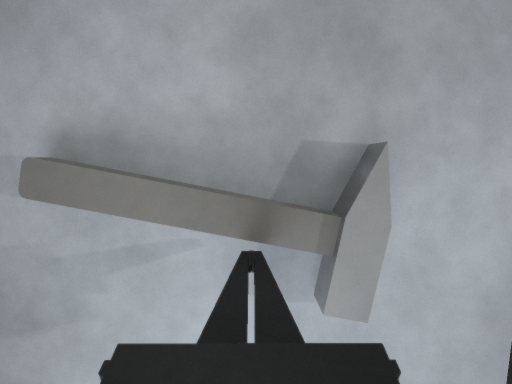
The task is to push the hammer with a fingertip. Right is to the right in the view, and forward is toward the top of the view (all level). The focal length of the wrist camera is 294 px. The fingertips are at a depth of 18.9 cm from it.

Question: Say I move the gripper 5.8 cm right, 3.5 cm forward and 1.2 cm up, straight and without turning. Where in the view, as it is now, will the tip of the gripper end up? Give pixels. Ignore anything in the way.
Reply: [349, 202]

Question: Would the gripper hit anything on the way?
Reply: No

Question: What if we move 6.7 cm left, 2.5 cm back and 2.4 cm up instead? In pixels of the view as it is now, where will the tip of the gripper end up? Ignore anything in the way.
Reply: [133, 310]

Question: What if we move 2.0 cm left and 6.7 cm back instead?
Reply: [221, 351]

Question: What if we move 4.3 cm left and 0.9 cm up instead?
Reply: [181, 258]

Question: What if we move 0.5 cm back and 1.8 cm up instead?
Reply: [251, 271]
